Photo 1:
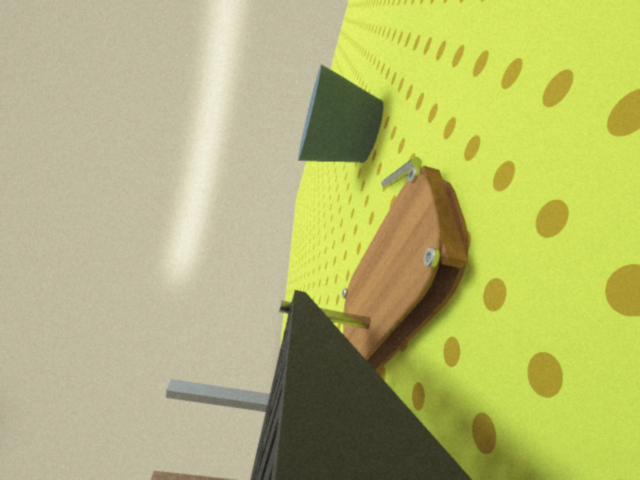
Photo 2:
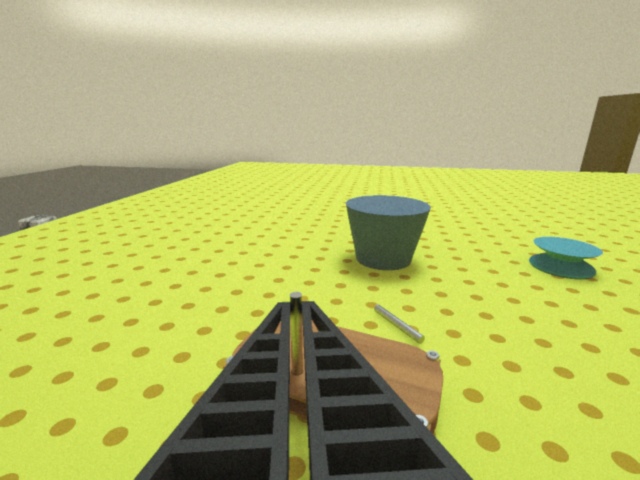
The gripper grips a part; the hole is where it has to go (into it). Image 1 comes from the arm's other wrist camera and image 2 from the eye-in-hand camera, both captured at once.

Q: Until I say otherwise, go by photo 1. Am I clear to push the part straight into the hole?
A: Yes. It's lined up and straight, so push it straight in.
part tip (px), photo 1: (367, 323)
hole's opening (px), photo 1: (368, 323)
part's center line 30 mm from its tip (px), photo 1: (291, 308)
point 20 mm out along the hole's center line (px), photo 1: (317, 313)
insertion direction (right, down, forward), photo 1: [0.96, 0.22, 0.16]
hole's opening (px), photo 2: (297, 371)
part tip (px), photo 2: (297, 370)
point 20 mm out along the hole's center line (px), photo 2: (296, 328)
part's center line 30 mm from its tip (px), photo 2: (296, 304)
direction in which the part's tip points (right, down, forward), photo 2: [-0.01, 0.94, 0.34]
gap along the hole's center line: 0.0002 m
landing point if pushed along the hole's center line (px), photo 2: (297, 371)
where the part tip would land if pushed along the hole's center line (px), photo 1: (368, 323)
